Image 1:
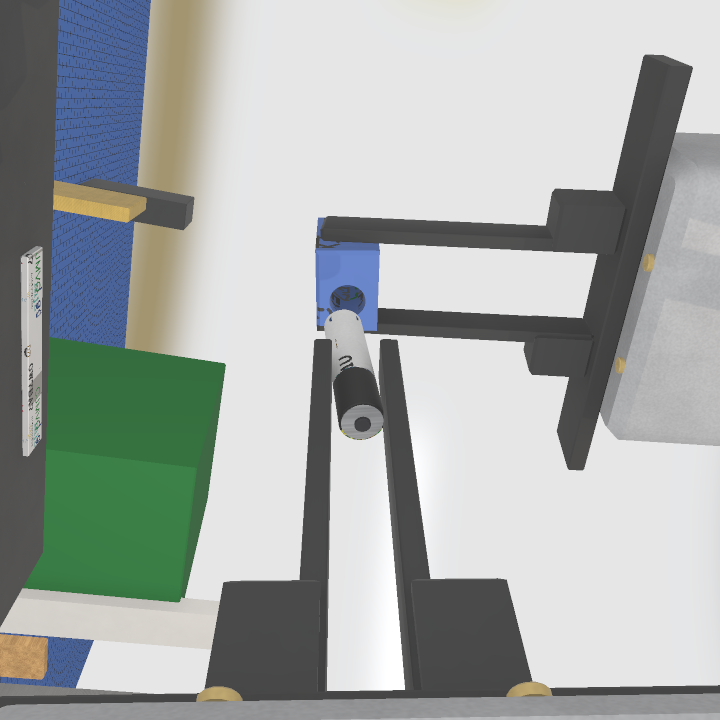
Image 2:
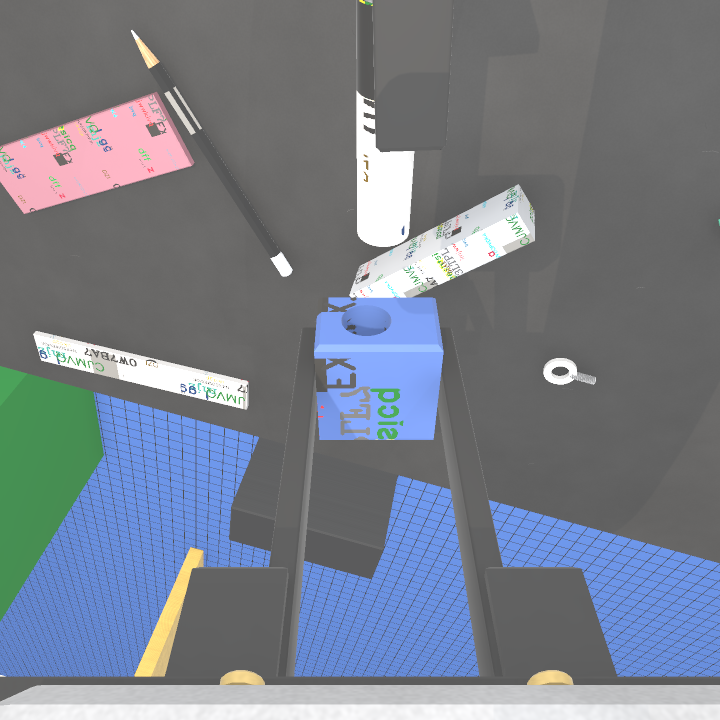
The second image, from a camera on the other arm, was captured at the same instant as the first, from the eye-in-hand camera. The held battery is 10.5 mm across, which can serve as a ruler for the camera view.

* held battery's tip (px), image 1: (342, 325)
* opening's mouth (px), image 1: (347, 301)
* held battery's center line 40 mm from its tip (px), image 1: (360, 411)
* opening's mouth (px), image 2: (366, 320)
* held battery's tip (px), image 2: (383, 232)
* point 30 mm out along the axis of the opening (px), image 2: (367, 196)
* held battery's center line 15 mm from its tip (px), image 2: (385, 165)
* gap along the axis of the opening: 21.2 mm
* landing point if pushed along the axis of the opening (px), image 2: (380, 315)
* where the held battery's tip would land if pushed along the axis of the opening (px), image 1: (342, 291)
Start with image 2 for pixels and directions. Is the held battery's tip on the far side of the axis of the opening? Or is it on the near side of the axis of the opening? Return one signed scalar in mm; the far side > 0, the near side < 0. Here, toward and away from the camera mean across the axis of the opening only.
1.6
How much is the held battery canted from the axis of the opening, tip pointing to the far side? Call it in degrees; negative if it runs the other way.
5
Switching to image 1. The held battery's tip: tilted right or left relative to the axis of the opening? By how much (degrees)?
left, 5 degrees
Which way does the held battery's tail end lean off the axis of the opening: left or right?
right
